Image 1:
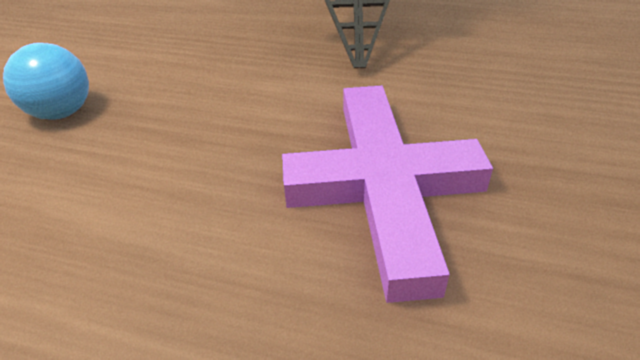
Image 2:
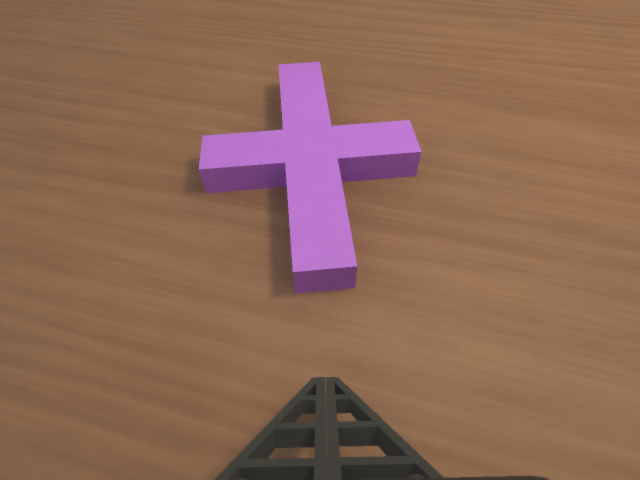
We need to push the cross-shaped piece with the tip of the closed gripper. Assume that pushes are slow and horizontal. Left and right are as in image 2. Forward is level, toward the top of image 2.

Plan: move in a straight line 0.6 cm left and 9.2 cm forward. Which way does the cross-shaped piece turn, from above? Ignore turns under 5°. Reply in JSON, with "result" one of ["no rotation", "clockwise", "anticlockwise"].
{"result": "no rotation"}
